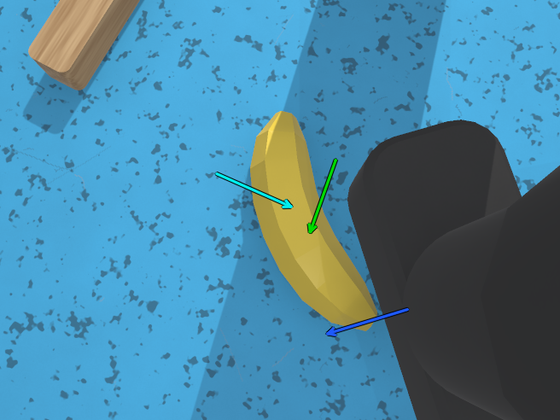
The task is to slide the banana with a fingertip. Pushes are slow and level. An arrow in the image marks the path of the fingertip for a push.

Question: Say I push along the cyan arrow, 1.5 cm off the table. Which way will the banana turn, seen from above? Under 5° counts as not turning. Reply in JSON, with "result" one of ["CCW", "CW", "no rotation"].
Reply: {"result": "CW"}
